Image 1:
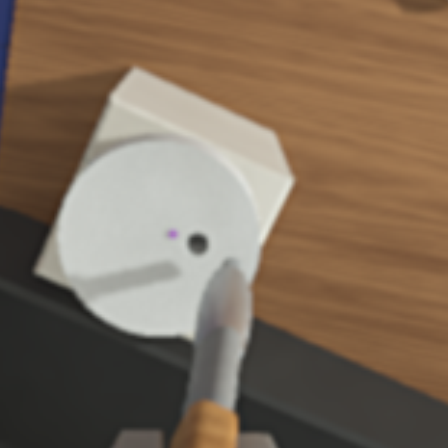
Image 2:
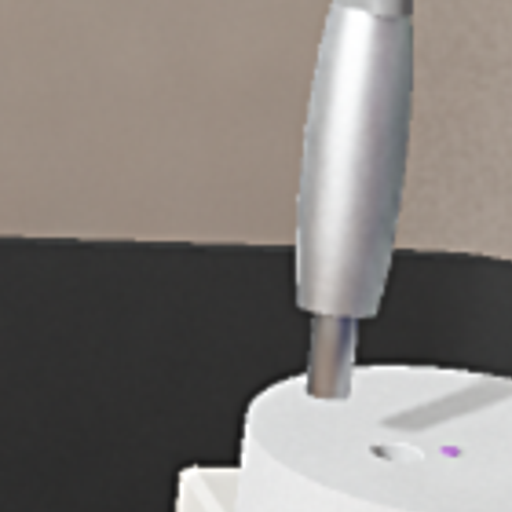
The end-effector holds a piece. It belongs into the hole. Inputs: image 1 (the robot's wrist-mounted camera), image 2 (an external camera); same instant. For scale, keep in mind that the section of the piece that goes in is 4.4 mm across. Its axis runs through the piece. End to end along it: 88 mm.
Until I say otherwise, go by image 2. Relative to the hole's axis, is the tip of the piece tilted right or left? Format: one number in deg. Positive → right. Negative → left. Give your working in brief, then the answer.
Tip at (327, 395)
30 mm back along its center line: (362, 86)
If it were straight, that would be at (365, 96)
The difference has a component of 4.4 px left
At about 10.5 px/mm, that's 4.4 / 10.5 = 0.4 mm
Its tail end leans asin(0.4 / 30) = 1° that way, so its tip points right
So: 1
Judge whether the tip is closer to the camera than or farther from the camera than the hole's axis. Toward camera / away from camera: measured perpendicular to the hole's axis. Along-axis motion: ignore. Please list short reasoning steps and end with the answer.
Image 2: tip at (327, 395), hole at (396, 451)
Image 1: tip at (232, 266), hole at (196, 244)
Let g be the gap along the axis, d the offset away from image 2's camera, and s the offset to the right in image 2
s ≈ -7.4 mm
In image 2 it looks 4.4 mm out along the axis: 0.94 g + 0.34 d = 4.4
In image 1 it looks 7.5 mm across the axis (right is positive): -0.65 d - 0.76 s = 7.5
Solving: g = 5.7 mm, d = -2.9 mm
So: Closer
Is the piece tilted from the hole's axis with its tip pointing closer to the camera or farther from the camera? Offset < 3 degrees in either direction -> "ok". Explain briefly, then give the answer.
Tip at (327, 395)
30 mm back along its center line: (362, 86)
If it were straight, that would be at (365, 96)
The difference has a component of 12.9 px farther from the camera
At about 3.04 px/mm, that's 12.9 / 3.04 = 4.2 mm
Its tail end leans asin(4.2 / 30) = 8° that way, so its tip points closer to the camera
So: Closer
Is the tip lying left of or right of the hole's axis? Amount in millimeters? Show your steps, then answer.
Tip at (327, 395), hole at (396, 451)
Gap along the axis ≈ 5.8 mm
Pushed straight in, it lands at (320, 451)
Its miss has a component of 75.7 px left
Scale that way ≈ 10.17 px/mm
Offset = 75.7 / 10.17 = 7.4 mm
So: Left, 7.4 mm
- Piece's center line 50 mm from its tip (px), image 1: (211, 392)
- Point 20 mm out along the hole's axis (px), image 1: (195, 273)
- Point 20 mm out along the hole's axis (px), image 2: (422, 257)
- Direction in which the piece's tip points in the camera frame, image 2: [-0.12, 0.93, 0.35]
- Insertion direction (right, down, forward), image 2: [-0.12, 0.87, 0.48]
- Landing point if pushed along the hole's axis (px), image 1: (231, 258)
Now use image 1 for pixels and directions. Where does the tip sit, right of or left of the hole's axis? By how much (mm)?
Right, 7.3 mm
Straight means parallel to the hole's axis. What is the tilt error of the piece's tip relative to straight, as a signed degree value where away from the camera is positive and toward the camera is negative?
-6°
